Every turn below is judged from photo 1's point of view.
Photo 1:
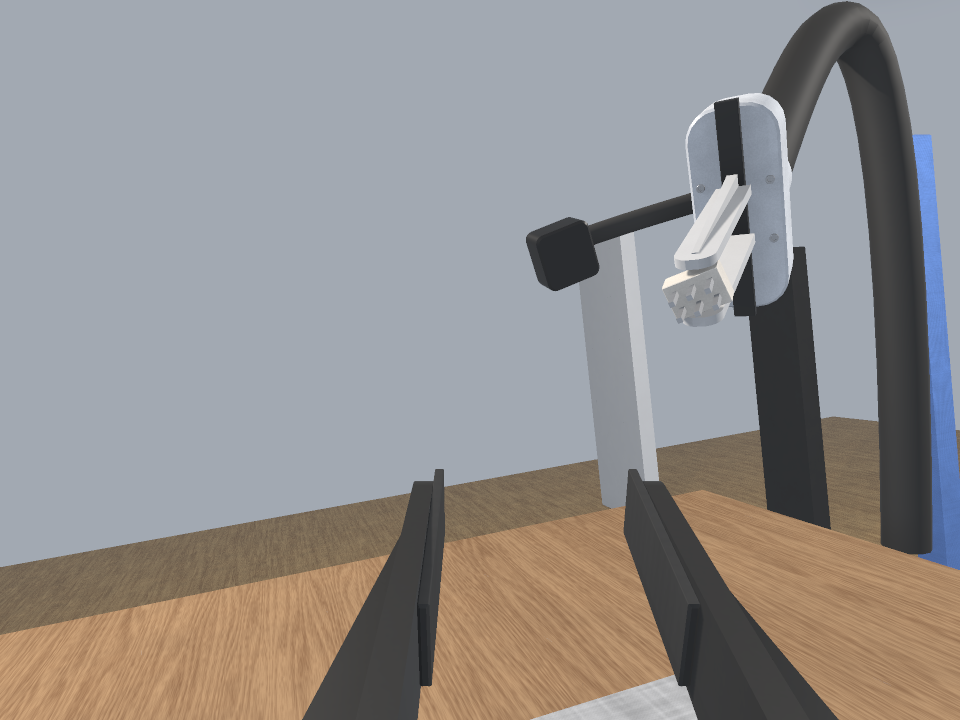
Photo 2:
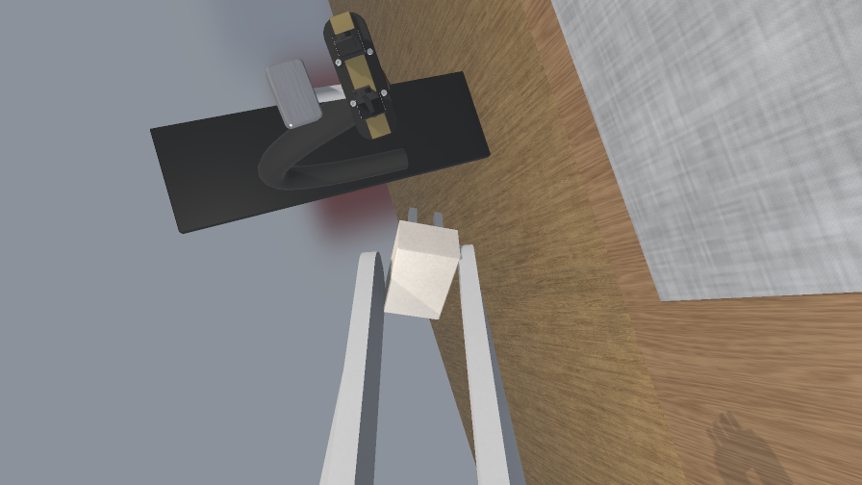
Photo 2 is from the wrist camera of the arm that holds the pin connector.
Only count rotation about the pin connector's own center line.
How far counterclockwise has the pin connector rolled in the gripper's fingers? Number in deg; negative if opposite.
17

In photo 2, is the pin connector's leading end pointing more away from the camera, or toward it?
away
